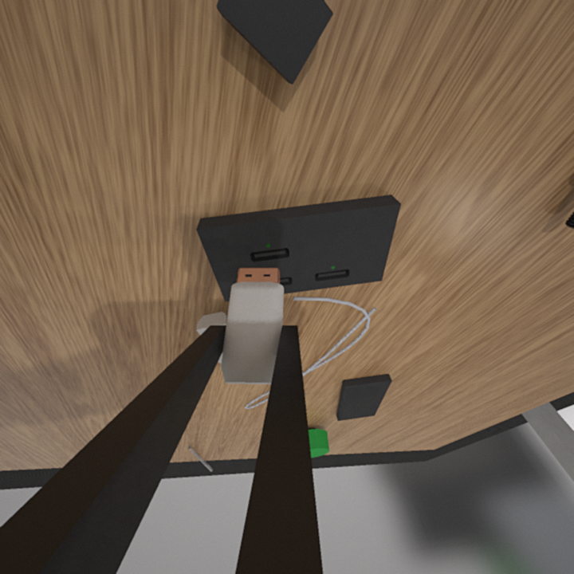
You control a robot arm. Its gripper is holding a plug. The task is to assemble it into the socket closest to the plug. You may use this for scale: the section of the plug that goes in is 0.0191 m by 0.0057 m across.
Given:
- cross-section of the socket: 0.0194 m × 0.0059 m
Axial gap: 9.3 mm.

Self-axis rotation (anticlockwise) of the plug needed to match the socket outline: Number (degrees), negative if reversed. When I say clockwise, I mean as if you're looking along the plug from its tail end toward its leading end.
1

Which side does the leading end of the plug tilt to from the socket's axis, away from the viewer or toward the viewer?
toward

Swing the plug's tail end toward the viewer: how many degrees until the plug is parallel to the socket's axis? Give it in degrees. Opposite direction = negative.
22

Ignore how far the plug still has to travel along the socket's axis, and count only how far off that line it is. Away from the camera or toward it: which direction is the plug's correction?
Toward the camera.

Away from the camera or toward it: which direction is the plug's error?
Away from the camera.

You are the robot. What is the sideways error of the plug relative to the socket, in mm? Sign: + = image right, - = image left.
-5 mm

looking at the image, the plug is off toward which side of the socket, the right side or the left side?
the left side
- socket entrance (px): [270, 255]
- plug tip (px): [259, 270]
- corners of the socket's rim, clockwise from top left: [249, 252], [288, 247], [289, 257], [251, 262]
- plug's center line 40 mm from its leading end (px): [252, 357]
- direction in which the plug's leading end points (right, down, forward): [0.01, -0.91, 0.42]
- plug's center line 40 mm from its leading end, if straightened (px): [260, 342]
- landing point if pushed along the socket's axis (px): [259, 259]
